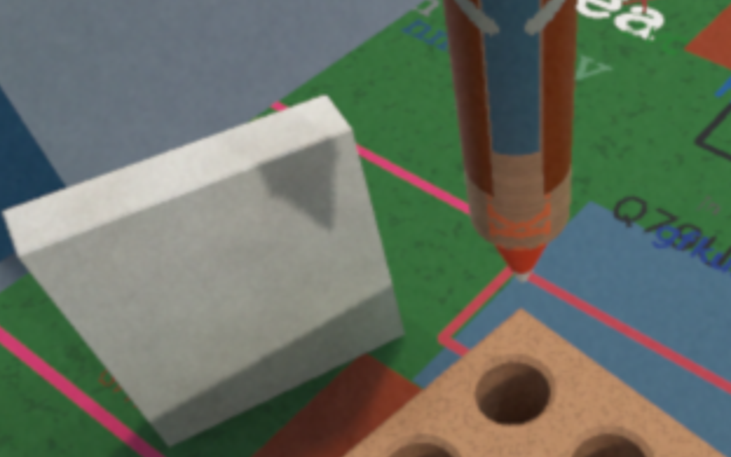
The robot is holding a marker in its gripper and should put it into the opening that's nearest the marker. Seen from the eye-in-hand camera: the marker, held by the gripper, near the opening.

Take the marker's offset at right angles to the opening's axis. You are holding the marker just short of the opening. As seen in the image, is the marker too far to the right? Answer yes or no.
Yes
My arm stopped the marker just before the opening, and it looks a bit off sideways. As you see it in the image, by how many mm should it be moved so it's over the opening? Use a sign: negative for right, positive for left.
+4.2 mm
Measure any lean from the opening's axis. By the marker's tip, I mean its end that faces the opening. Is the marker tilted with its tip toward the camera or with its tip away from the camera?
It's tilted 6° with its tip away from the camera.
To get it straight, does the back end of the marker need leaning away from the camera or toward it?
Away from the camera
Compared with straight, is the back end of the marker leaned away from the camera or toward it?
Toward the camera
